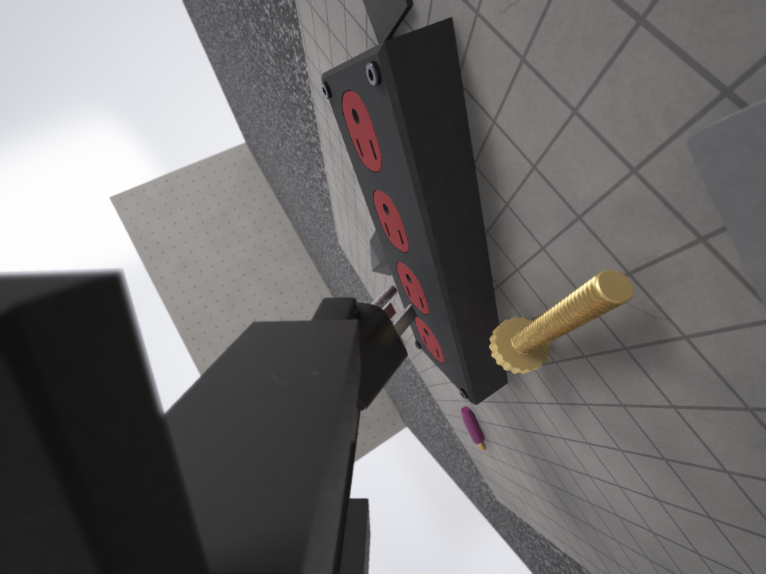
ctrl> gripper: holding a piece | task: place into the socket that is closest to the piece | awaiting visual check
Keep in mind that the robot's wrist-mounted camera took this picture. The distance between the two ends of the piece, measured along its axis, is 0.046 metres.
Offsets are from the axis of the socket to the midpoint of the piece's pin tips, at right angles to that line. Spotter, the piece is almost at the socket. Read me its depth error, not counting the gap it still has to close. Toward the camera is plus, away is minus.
+9.2 mm
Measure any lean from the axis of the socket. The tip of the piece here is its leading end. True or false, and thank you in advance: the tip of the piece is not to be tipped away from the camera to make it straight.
True
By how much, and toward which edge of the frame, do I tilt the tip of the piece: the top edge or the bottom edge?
15° toward the bottom edge
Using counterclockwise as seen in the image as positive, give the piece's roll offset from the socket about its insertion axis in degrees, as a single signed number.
8
